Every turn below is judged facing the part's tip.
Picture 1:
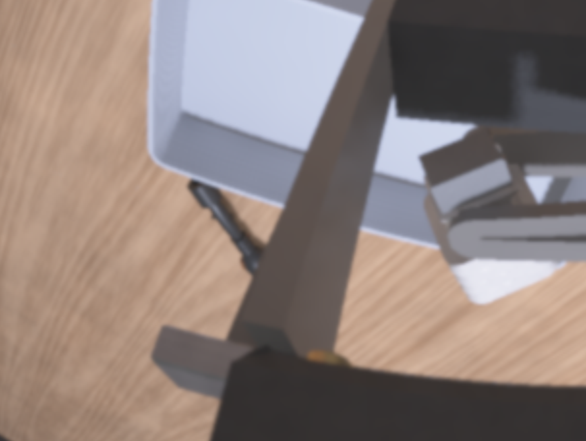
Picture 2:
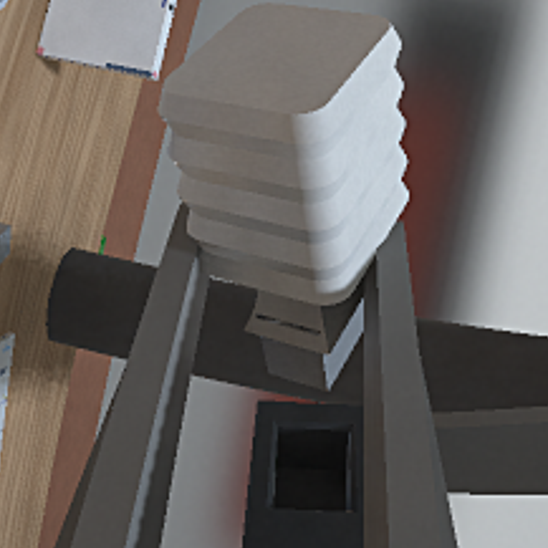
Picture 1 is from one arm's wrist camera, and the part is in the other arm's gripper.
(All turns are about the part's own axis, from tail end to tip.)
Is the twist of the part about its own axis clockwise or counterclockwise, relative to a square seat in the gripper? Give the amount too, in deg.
counterclockwise, 23 degrees

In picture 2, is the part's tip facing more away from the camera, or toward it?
away

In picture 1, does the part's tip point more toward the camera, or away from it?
toward
